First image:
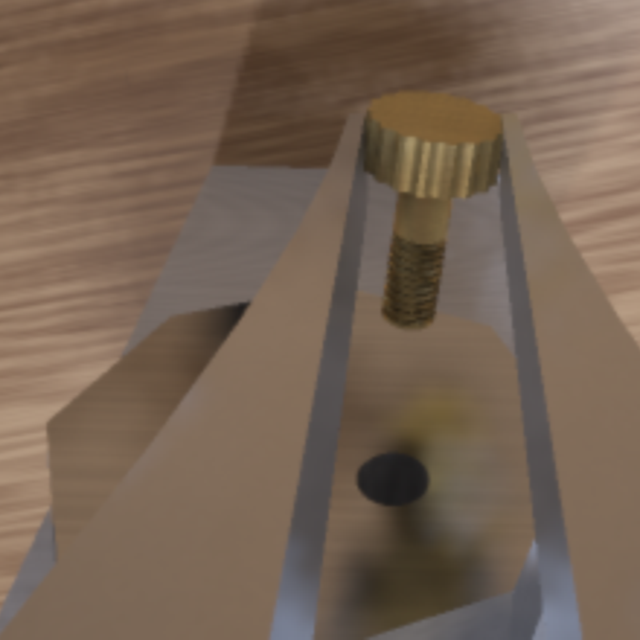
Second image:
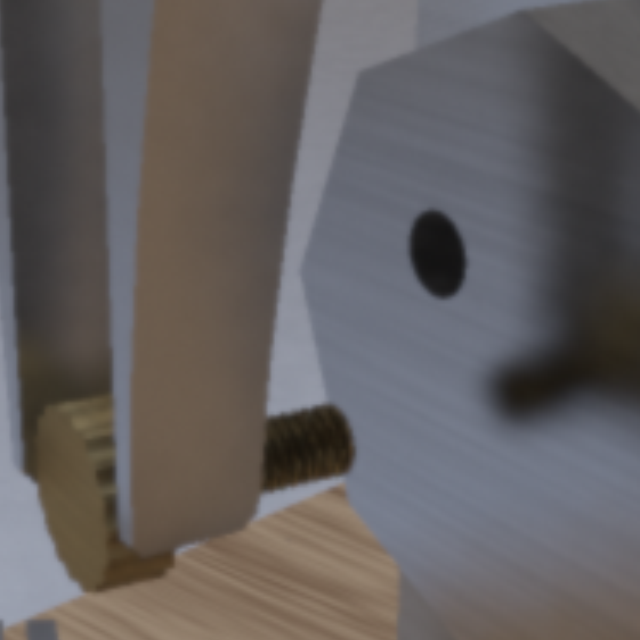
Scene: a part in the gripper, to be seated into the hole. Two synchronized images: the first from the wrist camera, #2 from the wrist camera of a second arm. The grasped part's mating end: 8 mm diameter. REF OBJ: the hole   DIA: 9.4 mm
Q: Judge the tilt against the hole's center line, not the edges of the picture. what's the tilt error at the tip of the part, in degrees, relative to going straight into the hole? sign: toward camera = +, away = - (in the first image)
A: +2°
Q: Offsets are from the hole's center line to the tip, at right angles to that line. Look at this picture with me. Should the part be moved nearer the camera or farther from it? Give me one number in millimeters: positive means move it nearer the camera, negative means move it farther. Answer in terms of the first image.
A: +18.5 mm
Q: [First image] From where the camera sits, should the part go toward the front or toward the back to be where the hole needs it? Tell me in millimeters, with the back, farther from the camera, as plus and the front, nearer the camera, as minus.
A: -18.5 mm
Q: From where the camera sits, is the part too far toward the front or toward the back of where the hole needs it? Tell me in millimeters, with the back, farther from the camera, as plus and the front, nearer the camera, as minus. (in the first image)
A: +18.5 mm
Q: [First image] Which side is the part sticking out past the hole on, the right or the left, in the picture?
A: right
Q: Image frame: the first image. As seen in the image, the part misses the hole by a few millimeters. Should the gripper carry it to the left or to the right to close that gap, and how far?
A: To the left, 1.2 mm
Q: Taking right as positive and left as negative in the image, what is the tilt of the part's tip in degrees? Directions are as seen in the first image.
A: -6°
